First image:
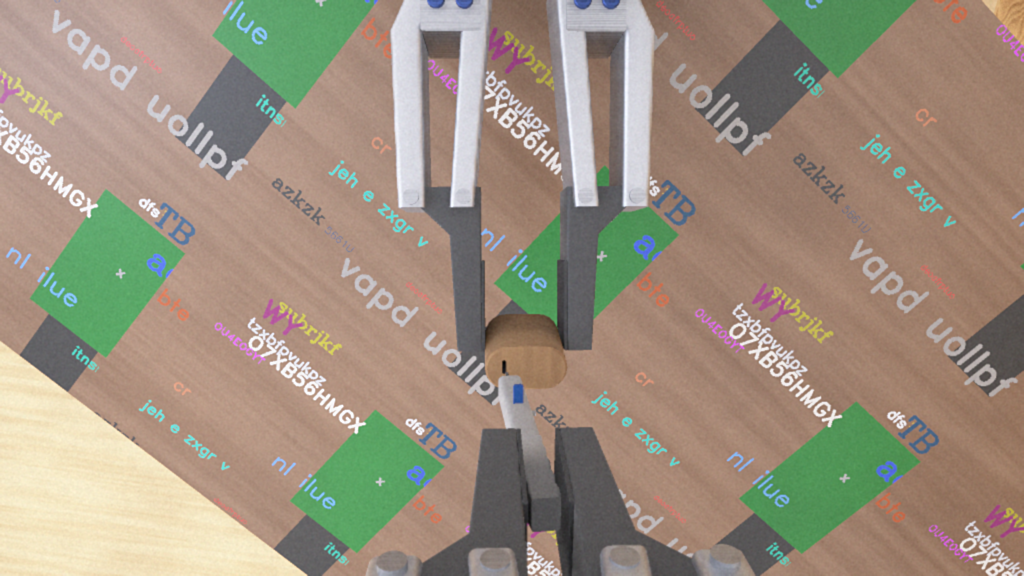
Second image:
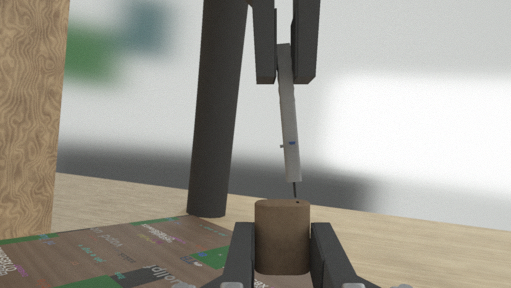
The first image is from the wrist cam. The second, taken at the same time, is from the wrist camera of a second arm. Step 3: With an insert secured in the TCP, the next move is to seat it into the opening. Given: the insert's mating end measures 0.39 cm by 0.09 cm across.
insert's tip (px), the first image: (506, 377)
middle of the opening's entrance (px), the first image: (504, 367)
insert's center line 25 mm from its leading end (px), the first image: (518, 419)
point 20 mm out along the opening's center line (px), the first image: (505, 398)
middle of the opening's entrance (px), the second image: (297, 202)
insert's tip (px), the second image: (295, 196)
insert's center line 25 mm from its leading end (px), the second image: (290, 138)
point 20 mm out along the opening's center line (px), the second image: (297, 154)
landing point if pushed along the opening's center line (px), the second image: (295, 201)
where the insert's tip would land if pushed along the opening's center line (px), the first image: (506, 375)
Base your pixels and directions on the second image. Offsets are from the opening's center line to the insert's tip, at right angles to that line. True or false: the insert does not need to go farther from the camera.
True
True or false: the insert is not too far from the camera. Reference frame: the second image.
False
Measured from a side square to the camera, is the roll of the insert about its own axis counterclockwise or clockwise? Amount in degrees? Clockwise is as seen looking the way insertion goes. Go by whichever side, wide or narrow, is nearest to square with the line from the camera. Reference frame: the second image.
Can't tell exactly from this view: somewhere between 17° clockwise and 34° counterclockwise. I'd look again from closer, or from another side.
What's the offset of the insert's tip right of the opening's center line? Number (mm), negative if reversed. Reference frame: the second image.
-1.0
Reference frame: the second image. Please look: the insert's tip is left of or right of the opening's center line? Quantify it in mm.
1.0 mm left
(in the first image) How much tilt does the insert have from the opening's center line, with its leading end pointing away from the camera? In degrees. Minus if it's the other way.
0
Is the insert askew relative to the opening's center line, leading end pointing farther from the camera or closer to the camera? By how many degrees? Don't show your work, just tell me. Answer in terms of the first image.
0°
